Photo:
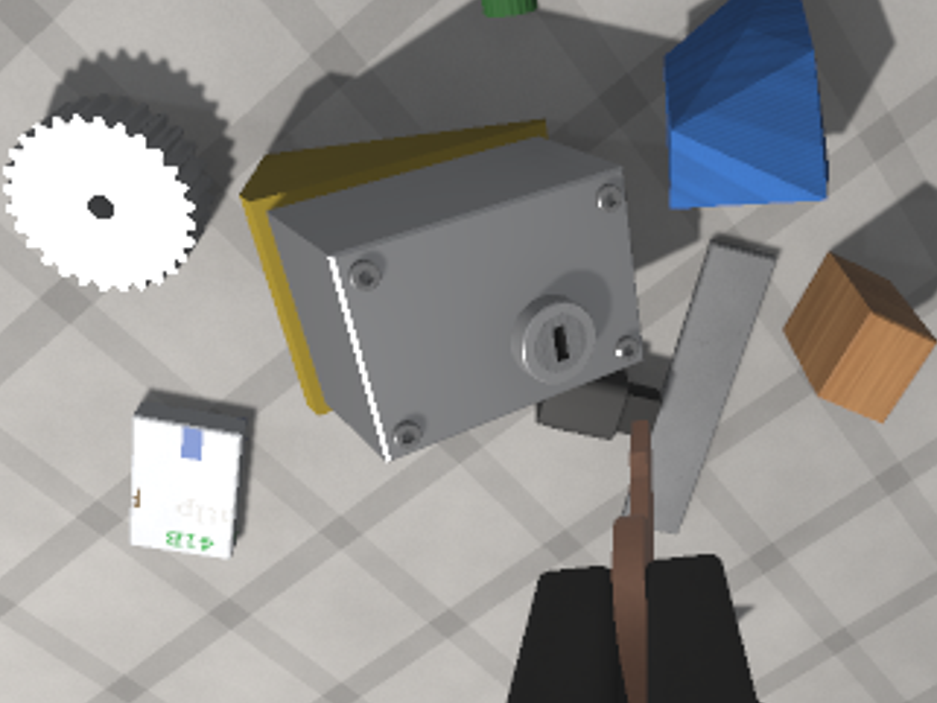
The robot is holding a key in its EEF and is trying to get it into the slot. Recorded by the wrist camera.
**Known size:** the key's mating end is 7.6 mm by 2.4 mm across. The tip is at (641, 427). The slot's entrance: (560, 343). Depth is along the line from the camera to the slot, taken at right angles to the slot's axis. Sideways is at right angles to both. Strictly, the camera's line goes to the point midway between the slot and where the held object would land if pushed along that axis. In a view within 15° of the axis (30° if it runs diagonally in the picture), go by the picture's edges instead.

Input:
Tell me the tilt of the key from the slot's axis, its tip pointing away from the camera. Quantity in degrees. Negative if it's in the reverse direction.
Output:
25
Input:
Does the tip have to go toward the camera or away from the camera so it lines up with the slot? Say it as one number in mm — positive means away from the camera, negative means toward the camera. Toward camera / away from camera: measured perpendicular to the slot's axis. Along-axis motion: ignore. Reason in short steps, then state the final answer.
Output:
Tip at (641, 427), slot at (560, 343)
Gap along the axis ≈ 76.7 mm
Pushed straight in, it lands at (426, 287)
Its miss has a component of 143.3 px toward the camera
Scale that way ≈ 4.06 px/mm
Offset = 143.3 / 4.06 = 35.3 mm
Answer: 35.3
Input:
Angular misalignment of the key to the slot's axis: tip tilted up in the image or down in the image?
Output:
up
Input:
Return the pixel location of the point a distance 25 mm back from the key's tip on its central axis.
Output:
(641, 522)
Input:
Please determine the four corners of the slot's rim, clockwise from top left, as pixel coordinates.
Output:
(552, 328), (564, 324), (569, 358), (557, 362)
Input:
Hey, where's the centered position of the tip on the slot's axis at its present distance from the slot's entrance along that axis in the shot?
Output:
(785, 480)
